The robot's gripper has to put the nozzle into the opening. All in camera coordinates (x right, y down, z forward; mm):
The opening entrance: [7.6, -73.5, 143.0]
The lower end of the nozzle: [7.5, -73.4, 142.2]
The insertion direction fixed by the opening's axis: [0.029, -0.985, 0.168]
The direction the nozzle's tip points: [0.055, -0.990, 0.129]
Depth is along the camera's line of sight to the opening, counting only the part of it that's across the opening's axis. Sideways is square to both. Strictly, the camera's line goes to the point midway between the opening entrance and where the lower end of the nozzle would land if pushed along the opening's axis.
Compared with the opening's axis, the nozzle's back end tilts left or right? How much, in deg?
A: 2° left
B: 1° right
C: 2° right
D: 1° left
A

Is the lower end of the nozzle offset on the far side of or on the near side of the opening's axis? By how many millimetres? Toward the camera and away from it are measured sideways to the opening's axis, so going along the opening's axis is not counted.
Near side, 0.8 mm

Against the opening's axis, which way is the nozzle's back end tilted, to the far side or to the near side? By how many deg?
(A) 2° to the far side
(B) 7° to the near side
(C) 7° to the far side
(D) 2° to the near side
A
